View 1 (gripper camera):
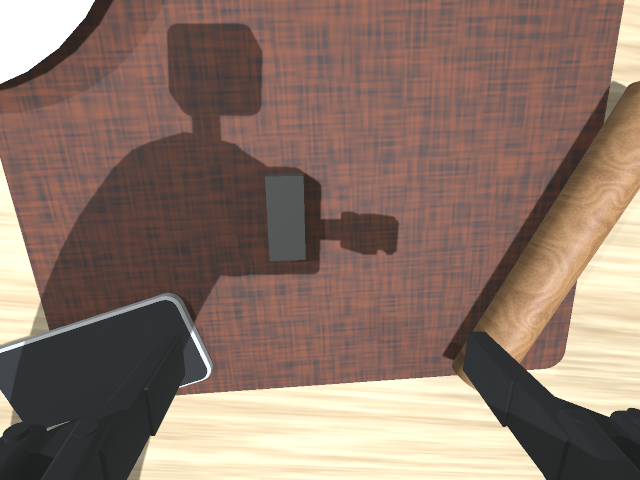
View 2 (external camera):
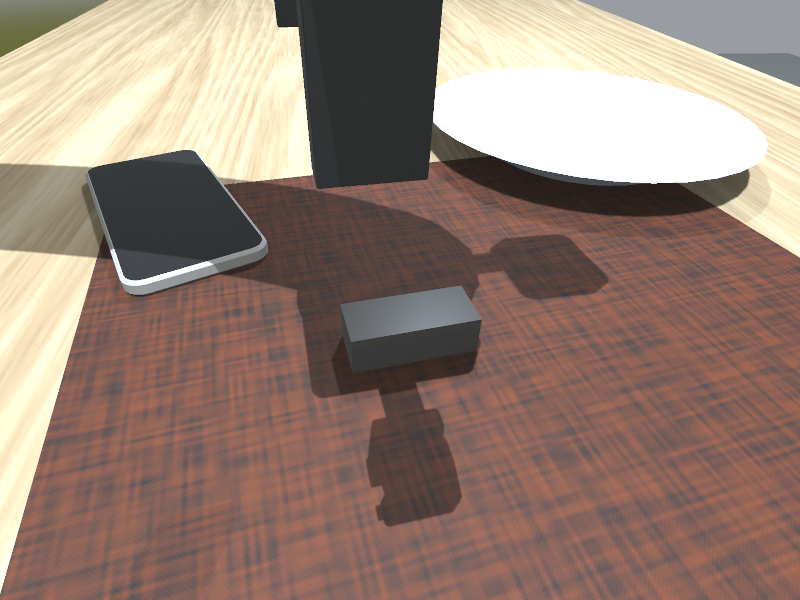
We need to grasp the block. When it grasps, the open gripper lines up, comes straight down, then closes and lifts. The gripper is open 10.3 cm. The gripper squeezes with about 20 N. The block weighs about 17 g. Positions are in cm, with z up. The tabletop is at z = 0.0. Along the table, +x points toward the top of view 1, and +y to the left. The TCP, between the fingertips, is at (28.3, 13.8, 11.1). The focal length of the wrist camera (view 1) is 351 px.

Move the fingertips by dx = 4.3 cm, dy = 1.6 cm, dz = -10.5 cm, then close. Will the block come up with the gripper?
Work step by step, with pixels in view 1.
Open fingertips: (205, 192) and (372, 194)
Their height above the table: 0.5 cm
Way in: clear.
The fingers overlap it by 1.1 cm from their tips.
Width at the pads: 2.1 cm
Once gripped, the pads press on it head-on.
Weight: about 17 g
Center of mass: (286, 216), 1.4 cm horizontally from the middle of where it's gripped
The pads can hold that.
Answer: Yes

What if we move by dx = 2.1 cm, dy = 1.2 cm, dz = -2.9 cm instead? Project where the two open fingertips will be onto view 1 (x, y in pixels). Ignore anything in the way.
(170, 270) and (412, 270)

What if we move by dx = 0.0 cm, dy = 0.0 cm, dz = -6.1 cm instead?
(221, 286) and (414, 285)

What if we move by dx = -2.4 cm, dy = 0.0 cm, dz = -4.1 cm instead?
(216, 347) and (423, 345)

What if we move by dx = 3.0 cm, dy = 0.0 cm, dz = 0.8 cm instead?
(165, 285) and (486, 284)

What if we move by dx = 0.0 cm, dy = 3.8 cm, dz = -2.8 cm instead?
(115, 318) and (353, 317)

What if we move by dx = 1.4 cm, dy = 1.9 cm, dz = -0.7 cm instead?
(132, 312) and (412, 310)

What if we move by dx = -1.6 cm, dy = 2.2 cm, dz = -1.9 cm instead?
(148, 362) and (390, 359)

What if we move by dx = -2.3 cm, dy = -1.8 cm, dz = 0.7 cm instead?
(235, 420) and (514, 413)
